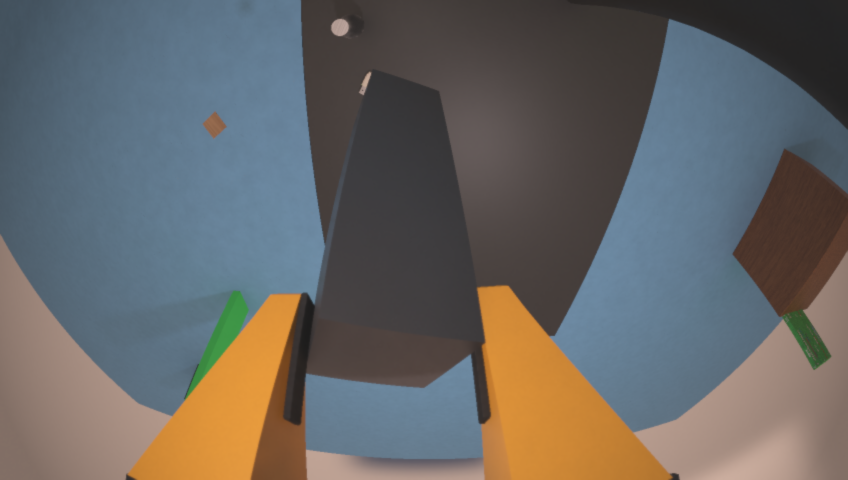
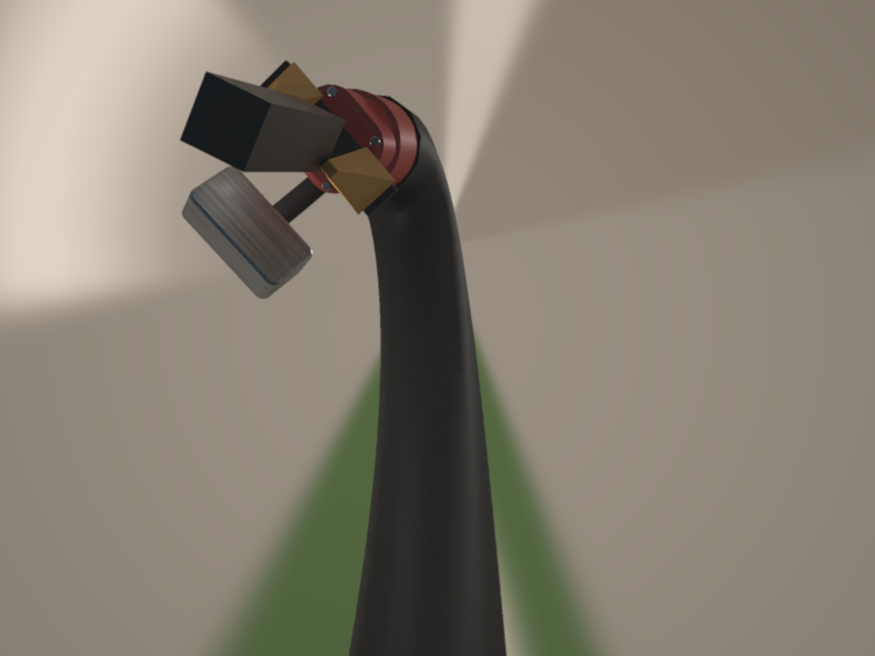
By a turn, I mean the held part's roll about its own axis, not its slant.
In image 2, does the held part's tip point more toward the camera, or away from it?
toward

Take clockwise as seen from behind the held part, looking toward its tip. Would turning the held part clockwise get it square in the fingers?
no

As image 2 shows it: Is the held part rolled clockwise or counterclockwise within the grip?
counterclockwise

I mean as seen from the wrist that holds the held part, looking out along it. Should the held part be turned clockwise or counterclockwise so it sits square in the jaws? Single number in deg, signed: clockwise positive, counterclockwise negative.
-23
